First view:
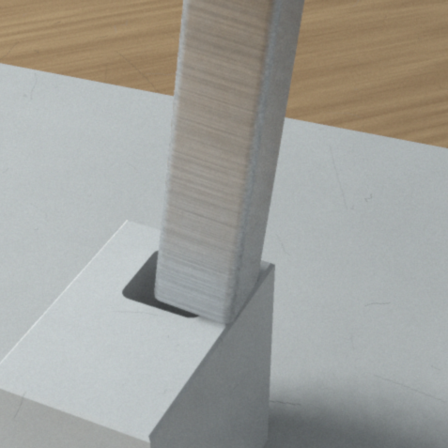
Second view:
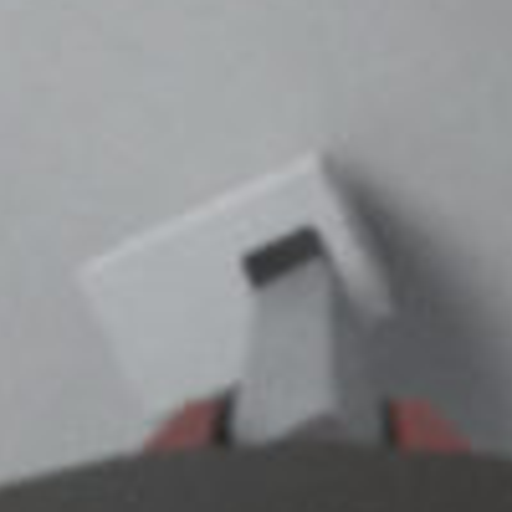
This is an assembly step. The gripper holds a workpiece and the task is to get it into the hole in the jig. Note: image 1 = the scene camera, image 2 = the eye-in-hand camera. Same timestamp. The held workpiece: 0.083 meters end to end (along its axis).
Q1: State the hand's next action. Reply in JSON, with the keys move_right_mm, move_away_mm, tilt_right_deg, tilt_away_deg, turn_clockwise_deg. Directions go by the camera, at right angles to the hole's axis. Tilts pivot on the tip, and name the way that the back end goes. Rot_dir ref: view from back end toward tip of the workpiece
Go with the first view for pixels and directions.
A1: {"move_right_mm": -5.3, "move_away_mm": 2.7, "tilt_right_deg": -6, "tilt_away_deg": 3, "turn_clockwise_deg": 3}

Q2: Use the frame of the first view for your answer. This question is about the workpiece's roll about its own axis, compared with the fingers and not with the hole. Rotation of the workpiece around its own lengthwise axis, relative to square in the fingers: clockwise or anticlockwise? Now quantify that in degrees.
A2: Anticlockwise, 28°

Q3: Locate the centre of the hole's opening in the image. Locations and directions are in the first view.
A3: (176, 282)

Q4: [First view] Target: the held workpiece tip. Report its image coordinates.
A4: (206, 286)

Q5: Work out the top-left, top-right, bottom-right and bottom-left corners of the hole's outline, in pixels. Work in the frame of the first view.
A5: (158, 246), (234, 269), (196, 320), (117, 295)

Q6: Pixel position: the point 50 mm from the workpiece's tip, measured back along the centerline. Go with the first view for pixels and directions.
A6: (239, 43)

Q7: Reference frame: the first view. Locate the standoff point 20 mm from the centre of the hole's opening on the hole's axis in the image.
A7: (175, 191)

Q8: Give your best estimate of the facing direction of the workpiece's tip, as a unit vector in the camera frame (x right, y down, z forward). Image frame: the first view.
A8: [-0.10, 0.77, 0.63]

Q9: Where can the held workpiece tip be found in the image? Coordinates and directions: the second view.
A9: (307, 309)

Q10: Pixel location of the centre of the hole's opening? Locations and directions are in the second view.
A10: (293, 278)

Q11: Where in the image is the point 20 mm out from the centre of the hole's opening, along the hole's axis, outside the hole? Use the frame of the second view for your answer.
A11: (286, 294)

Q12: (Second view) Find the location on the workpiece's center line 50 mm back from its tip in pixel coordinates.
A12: (307, 399)

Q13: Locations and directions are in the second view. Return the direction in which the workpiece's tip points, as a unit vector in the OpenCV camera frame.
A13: [0.00, -0.21, 0.98]

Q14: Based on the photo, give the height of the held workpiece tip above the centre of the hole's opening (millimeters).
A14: 1 mm

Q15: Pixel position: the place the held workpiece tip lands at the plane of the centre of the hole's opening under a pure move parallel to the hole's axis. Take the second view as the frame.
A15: (307, 307)

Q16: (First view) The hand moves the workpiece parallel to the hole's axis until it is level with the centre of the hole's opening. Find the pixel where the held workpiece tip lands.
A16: (206, 292)

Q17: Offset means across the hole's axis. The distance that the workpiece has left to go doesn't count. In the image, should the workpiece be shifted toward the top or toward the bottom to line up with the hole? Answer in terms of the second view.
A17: Toward the top

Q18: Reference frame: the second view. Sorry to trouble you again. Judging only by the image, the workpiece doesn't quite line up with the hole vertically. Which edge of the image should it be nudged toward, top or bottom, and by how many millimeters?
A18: Top, 5 mm
